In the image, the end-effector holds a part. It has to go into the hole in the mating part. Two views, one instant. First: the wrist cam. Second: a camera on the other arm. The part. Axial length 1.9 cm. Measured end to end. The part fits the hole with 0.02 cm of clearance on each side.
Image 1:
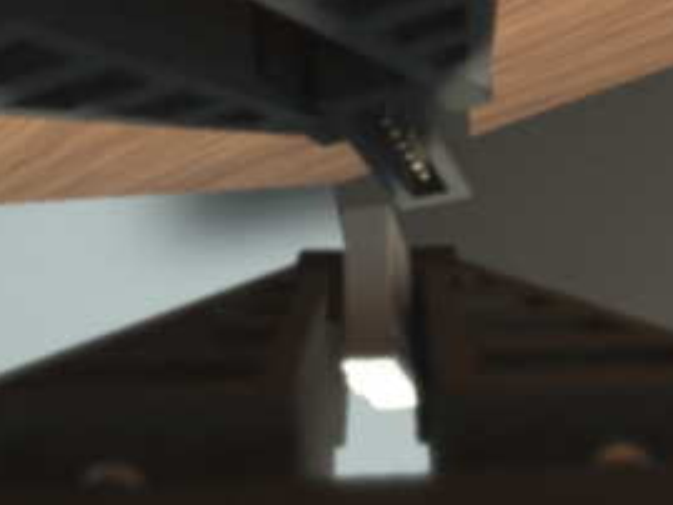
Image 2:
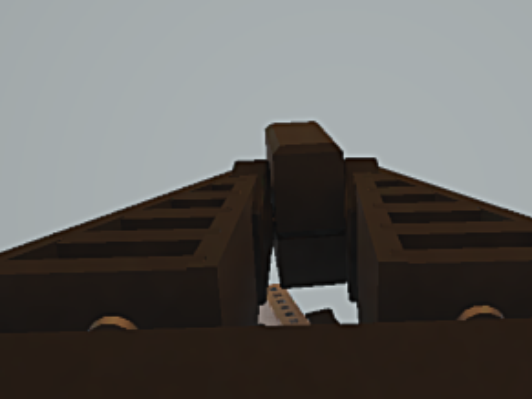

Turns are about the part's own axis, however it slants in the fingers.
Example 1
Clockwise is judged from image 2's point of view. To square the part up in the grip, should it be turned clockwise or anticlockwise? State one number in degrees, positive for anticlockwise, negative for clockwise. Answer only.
8
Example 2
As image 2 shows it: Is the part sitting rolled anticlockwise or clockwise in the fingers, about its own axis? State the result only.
clockwise
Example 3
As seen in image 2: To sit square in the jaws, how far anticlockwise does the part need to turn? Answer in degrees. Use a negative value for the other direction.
8
